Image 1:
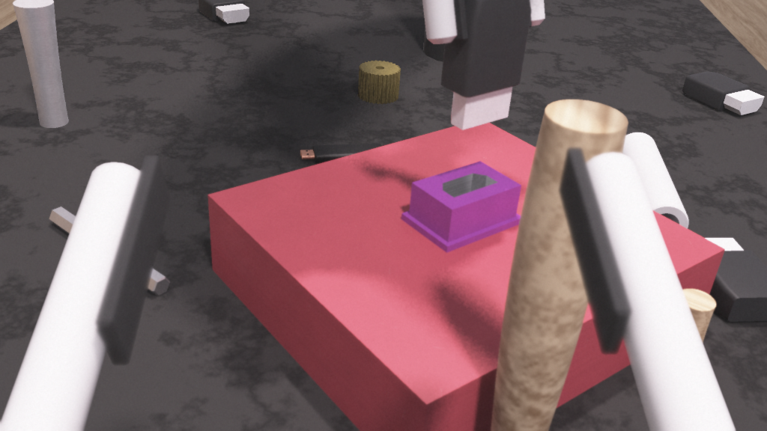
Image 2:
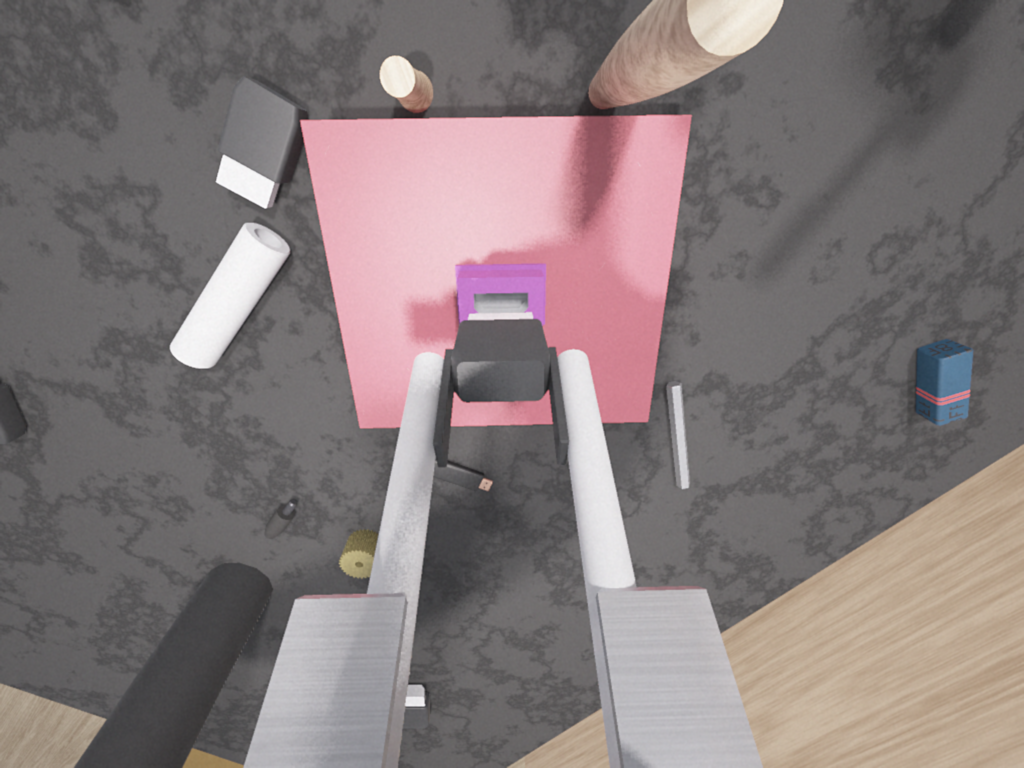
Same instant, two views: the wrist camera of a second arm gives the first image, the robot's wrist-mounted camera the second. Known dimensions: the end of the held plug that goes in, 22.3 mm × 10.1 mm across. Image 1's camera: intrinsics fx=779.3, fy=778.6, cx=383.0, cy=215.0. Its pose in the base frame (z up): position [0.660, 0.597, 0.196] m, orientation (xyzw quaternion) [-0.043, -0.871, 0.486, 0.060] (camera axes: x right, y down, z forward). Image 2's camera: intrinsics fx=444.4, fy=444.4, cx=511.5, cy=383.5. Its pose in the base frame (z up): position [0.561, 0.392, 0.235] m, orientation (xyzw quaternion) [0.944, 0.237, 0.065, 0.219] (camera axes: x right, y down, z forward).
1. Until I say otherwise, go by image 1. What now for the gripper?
It's lined up and straight, so slide it straight in.
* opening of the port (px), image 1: (467, 183)
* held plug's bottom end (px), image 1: (476, 118)
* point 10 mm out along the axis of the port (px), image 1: (470, 160)
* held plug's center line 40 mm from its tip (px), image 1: (490, 9)
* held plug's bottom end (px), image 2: (501, 326)
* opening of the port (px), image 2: (501, 305)
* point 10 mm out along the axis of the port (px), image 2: (501, 312)
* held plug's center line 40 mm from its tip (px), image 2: (501, 373)
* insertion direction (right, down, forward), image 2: [-0.02, -0.44, 0.90]
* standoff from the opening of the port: 27.1 mm
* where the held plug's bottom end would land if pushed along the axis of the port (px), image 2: (501, 305)
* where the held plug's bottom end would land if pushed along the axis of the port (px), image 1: (467, 183)

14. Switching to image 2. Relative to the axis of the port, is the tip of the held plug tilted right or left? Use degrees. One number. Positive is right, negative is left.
0
